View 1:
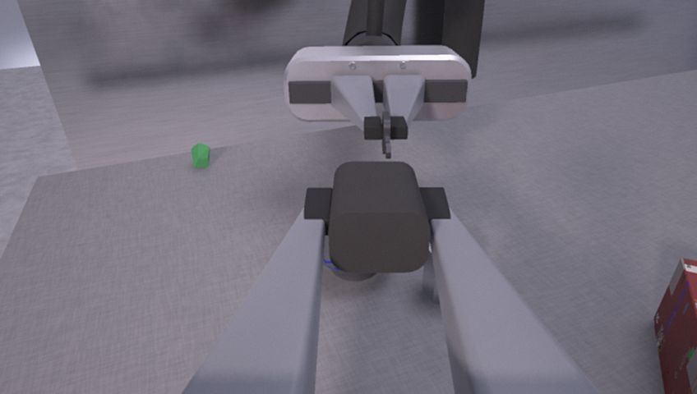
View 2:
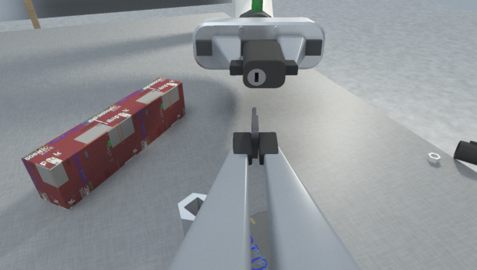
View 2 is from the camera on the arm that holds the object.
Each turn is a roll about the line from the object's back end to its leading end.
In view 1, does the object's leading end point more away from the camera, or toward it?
toward
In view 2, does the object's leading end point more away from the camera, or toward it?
away
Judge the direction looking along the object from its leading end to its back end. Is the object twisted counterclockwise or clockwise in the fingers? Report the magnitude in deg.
0 degrees
